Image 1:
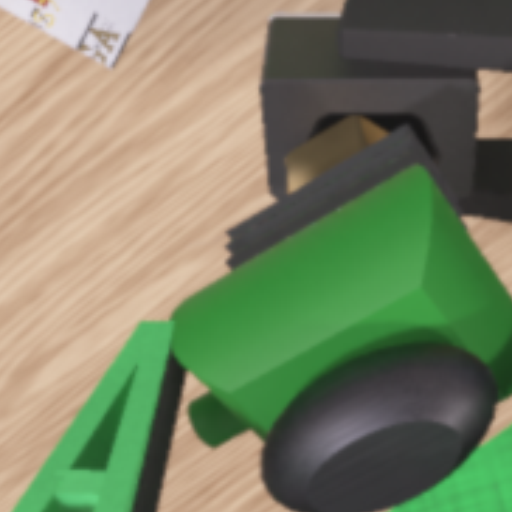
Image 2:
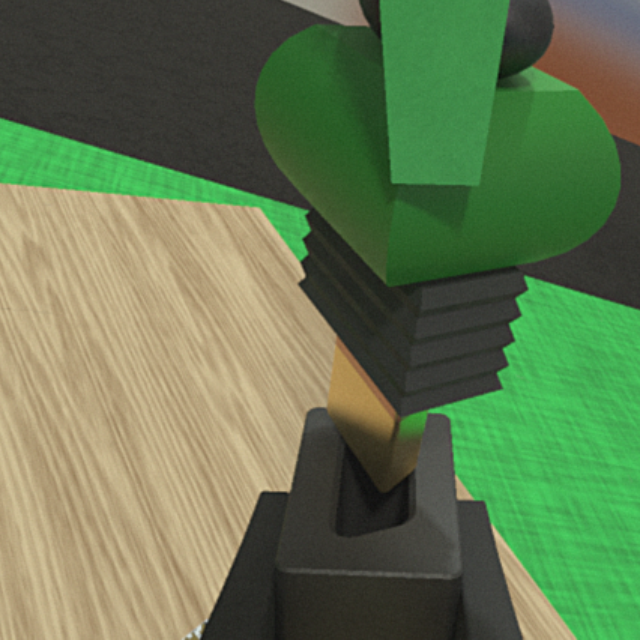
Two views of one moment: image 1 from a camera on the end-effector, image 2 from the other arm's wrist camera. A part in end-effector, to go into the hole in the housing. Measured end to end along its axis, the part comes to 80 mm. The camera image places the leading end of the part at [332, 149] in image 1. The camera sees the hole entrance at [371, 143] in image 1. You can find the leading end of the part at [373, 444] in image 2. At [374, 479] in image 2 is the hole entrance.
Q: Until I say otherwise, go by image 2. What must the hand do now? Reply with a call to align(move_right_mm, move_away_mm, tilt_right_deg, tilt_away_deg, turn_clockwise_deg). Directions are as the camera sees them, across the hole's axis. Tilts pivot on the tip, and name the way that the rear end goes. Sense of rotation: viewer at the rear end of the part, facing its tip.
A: align(0.5, -7.1, -5, 6, 31)
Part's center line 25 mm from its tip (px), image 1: [344, 223]
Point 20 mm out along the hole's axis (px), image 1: [372, 208]
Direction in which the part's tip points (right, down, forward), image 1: [-0.16, -0.59, 0.79]
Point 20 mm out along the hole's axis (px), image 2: [381, 370]
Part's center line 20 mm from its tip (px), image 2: [390, 347]
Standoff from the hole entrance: 1 mm
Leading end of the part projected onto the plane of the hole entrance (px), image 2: [373, 451]
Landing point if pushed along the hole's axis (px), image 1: [332, 145]
